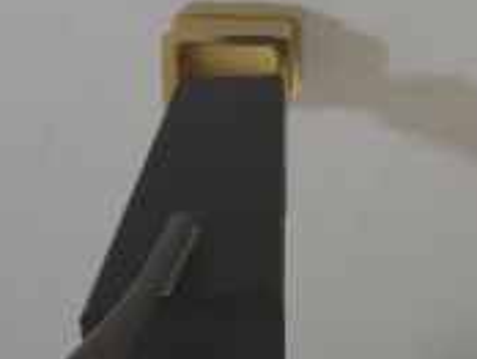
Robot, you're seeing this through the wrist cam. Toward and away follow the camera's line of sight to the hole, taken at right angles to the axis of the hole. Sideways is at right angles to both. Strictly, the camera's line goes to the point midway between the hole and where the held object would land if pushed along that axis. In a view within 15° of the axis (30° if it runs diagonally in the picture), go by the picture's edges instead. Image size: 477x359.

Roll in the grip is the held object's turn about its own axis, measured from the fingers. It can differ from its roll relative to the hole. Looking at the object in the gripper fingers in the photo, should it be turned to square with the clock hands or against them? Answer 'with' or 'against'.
against

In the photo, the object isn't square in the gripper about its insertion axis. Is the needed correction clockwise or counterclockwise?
Counterclockwise

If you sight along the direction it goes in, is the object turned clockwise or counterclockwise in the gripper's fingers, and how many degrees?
Clockwise, 11 degrees

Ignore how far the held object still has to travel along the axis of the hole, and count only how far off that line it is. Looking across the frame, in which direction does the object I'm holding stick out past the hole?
To the right.

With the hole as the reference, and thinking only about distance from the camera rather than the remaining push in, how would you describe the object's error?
Closer to the camera than the target

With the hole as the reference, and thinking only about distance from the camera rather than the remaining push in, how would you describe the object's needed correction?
Further from the camera

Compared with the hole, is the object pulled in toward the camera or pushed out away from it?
Pulled in

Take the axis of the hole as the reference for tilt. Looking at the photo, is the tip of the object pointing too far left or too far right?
It's pointing too far left.

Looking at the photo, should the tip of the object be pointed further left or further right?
It should be pointed further right.

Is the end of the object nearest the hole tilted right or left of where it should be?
left
